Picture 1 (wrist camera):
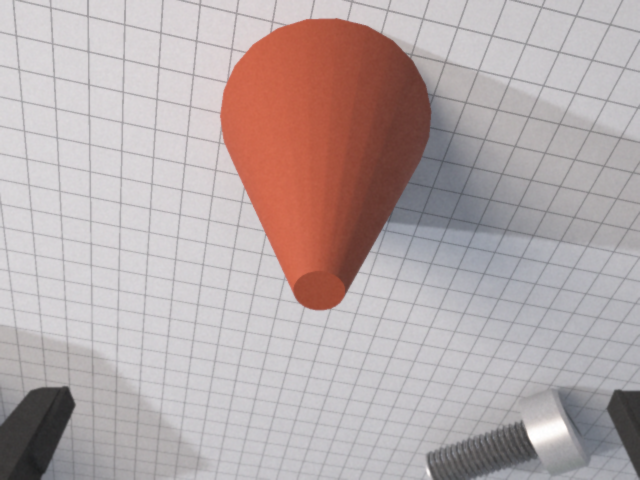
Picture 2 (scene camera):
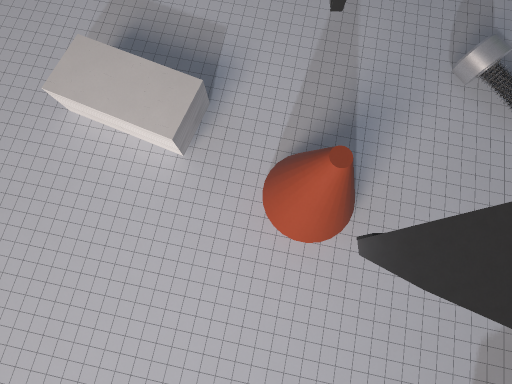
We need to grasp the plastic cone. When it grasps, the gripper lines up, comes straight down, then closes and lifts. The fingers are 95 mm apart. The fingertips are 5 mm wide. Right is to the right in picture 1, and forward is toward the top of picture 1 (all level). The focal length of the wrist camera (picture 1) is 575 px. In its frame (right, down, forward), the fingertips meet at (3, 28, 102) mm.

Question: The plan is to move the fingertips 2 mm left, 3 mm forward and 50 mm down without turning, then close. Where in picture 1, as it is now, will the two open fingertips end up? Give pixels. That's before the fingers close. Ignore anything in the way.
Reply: (135, 224) and (523, 223)

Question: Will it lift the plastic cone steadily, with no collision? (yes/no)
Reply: no

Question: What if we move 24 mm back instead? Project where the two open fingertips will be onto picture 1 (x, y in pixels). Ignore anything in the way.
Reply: (102, 470) and (574, 475)

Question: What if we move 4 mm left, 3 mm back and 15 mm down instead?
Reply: (83, 345) and (555, 347)
